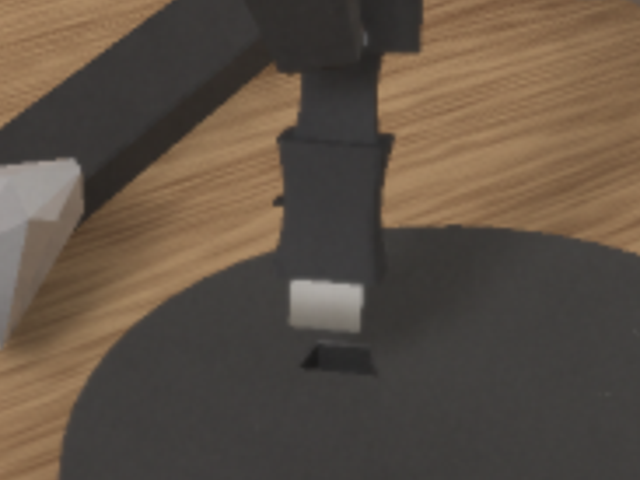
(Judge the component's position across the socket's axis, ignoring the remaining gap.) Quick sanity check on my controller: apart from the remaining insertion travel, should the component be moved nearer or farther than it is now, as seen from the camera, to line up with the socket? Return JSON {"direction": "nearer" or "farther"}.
{"direction": "farther"}
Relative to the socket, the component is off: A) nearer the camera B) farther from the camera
A
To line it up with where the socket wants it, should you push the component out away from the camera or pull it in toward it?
Push out
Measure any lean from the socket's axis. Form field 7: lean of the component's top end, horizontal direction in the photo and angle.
Right, 2°
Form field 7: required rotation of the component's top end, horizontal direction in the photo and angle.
Left, 2°
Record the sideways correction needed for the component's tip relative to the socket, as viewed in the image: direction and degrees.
Right, 2°
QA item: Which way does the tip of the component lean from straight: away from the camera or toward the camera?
The tip leans 21° toward the camera.
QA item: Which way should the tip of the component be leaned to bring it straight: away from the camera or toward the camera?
The tip should be leaned 21° away from the camera.
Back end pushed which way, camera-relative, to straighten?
Toward the camera.
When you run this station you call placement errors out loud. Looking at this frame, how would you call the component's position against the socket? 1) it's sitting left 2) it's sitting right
1
